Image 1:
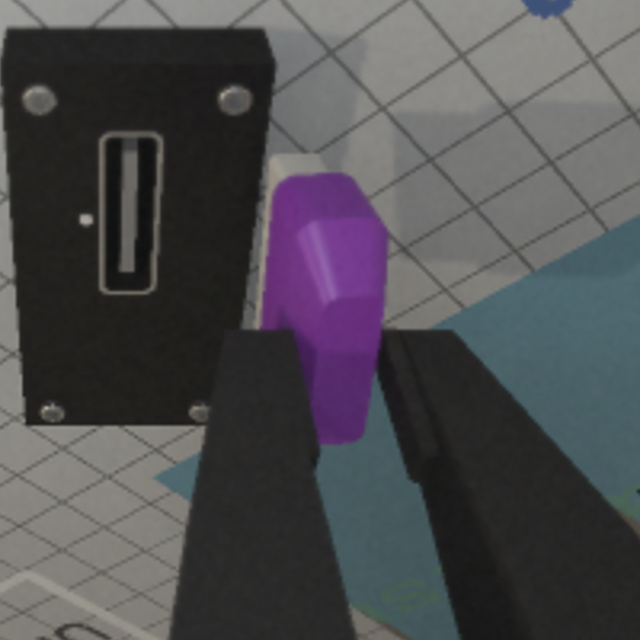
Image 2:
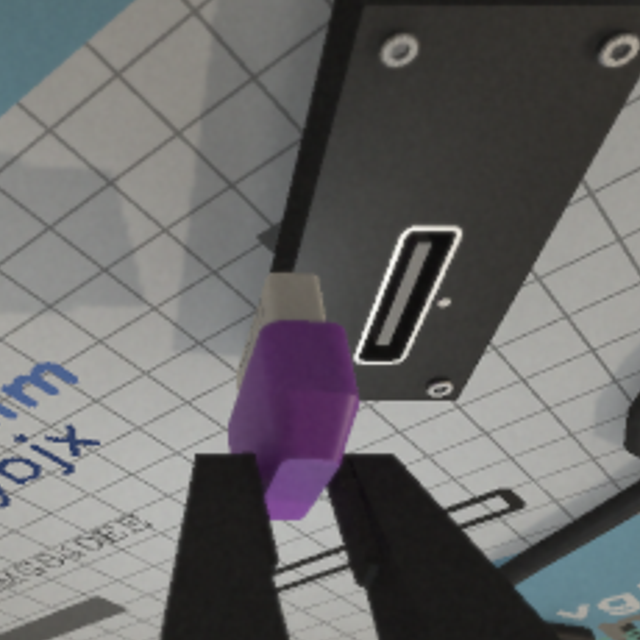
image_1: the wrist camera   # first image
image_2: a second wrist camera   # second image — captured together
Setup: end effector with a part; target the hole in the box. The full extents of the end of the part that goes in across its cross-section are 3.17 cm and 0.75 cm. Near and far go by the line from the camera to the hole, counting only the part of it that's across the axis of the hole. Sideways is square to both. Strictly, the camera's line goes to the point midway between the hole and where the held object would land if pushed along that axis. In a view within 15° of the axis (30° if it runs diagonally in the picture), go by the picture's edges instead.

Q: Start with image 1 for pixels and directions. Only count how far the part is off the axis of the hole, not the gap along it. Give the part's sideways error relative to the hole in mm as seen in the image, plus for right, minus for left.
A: +23.1 mm
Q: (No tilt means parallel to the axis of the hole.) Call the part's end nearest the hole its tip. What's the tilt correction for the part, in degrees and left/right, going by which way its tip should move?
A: 5° right
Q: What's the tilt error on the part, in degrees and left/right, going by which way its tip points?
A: 5° left
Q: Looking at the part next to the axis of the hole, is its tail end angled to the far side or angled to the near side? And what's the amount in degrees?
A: 8° to the near side
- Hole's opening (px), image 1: (129, 218)
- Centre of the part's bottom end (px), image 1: (285, 244)
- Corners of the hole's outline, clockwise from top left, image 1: (104, 136), (158, 136), (150, 290), (103, 290)
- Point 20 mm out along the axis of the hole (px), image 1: (134, 318)
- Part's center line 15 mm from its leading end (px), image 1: (315, 310)
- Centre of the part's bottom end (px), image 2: (272, 329)
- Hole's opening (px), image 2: (403, 301)
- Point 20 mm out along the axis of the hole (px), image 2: (448, 399)
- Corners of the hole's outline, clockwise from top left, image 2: (407, 230), (459, 230), (399, 360), (356, 360)
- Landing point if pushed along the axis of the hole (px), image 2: (265, 302)
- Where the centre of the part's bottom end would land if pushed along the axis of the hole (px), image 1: (277, 217)
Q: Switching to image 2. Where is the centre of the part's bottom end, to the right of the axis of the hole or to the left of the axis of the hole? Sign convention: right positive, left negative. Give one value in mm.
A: -21.3
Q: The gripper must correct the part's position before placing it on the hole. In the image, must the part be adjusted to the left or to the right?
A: To the right
